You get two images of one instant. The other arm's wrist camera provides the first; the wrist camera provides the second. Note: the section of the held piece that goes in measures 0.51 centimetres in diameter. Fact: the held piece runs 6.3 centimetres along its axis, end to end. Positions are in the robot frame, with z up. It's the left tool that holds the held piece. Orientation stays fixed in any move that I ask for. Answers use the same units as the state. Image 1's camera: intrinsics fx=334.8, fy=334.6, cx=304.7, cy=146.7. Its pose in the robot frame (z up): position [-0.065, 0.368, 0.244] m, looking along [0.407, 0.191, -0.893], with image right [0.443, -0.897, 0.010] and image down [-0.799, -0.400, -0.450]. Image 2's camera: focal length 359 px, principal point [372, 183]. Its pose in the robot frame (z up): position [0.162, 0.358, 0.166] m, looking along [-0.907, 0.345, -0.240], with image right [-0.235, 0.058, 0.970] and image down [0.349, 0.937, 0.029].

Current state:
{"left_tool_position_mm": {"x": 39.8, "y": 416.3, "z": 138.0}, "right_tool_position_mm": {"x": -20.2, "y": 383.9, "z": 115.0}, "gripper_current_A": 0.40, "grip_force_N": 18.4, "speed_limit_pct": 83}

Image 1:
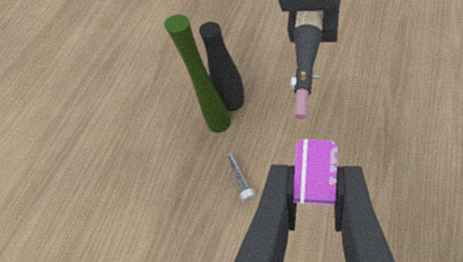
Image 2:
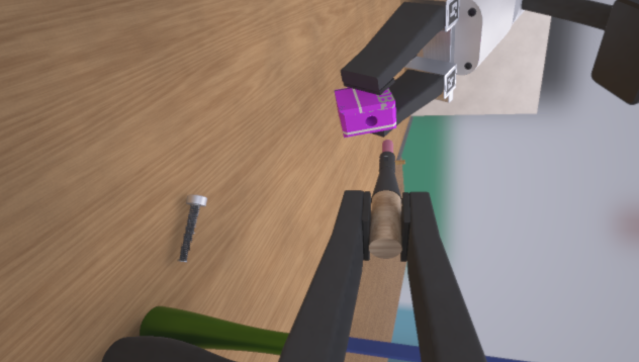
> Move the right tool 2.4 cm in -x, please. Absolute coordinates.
{"x": -44.2, "y": 383.9, "z": 115.0}
